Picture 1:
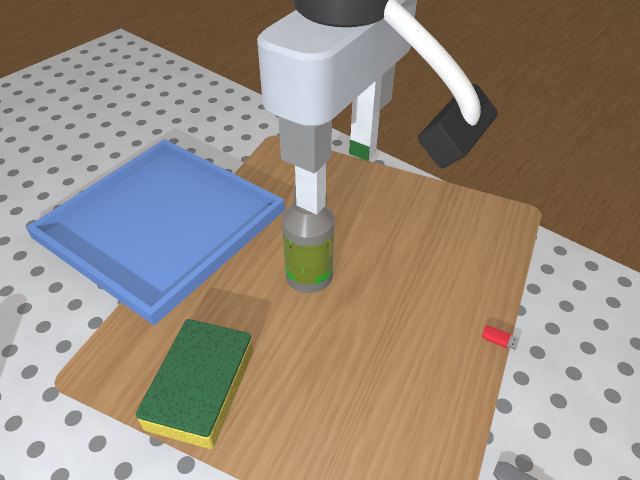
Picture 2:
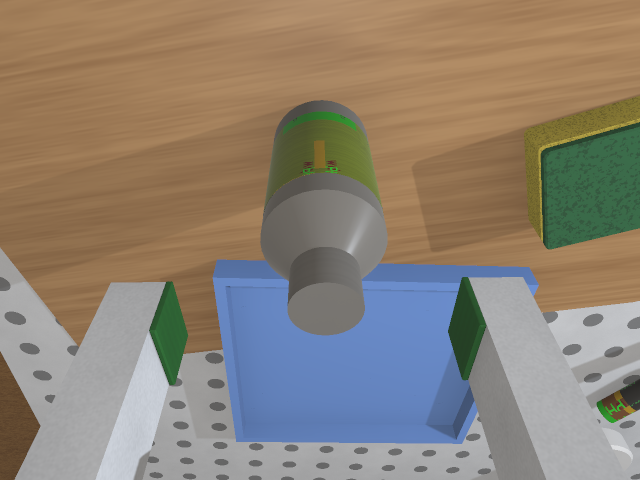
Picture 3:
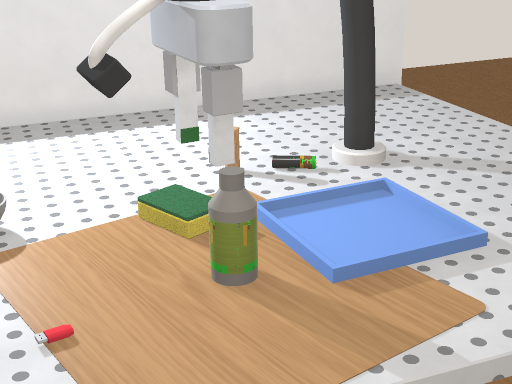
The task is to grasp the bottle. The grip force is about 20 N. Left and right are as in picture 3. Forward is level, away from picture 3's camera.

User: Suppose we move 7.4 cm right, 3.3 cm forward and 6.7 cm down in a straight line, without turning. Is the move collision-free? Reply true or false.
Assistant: true
